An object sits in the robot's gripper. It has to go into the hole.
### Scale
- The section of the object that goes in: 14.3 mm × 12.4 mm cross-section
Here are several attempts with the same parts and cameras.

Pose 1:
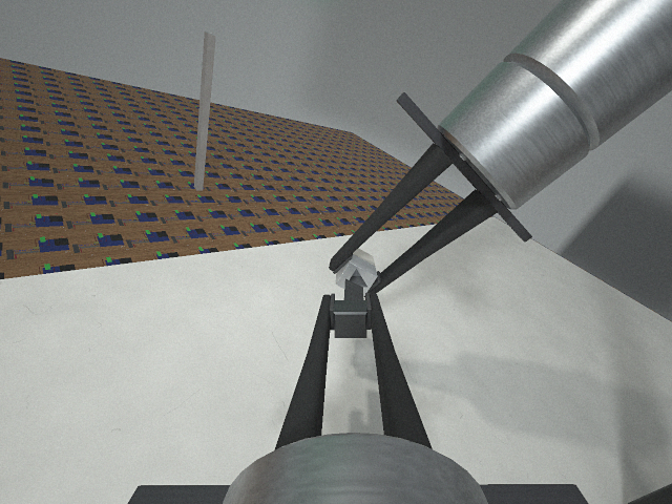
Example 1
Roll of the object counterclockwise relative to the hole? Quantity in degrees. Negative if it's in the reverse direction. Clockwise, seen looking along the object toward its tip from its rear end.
31
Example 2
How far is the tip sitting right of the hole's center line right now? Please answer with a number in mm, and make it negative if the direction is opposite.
-3.8
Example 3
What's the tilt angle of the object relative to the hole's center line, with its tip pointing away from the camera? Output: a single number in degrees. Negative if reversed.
-5
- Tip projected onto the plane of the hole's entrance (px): x=351, y=279

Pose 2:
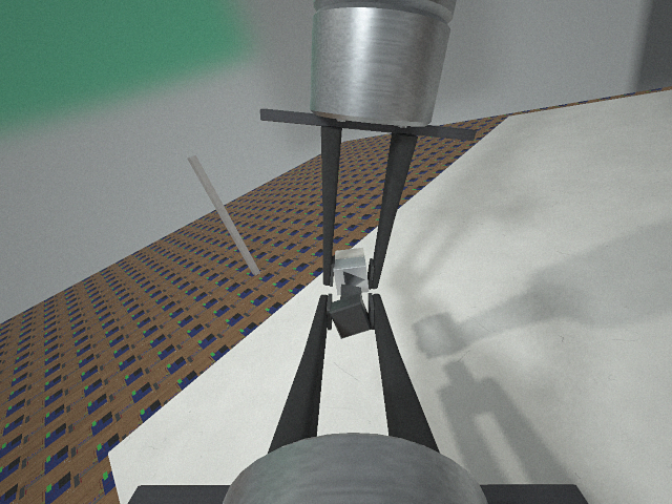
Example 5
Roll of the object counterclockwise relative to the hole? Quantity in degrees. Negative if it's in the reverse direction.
13
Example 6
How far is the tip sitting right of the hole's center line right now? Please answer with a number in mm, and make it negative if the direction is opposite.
-1.1
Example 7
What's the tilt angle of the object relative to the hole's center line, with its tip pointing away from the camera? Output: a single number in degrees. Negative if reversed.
2
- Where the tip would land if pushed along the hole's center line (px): x=350, y=285

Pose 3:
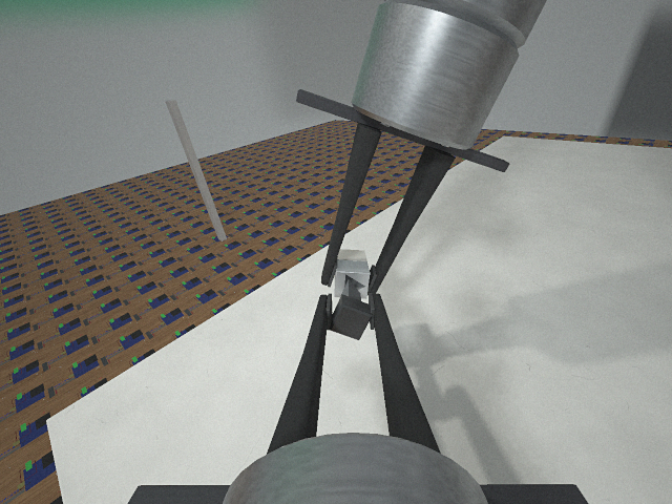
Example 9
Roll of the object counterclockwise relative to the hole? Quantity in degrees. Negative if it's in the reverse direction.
-18
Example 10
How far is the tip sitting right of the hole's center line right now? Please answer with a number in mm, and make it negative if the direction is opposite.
-1.5
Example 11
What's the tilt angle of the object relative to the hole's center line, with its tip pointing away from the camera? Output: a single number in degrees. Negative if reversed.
2
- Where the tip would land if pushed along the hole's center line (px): x=349, y=287

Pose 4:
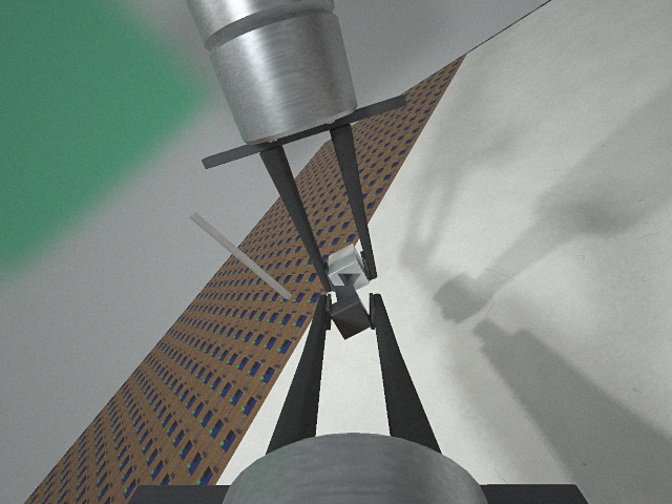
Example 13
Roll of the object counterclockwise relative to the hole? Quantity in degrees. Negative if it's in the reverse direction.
-2
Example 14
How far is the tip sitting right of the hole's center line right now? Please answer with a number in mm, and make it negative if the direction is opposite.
-5.0
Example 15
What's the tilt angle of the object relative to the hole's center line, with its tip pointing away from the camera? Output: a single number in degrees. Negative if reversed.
2
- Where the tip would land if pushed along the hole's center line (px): x=342, y=283
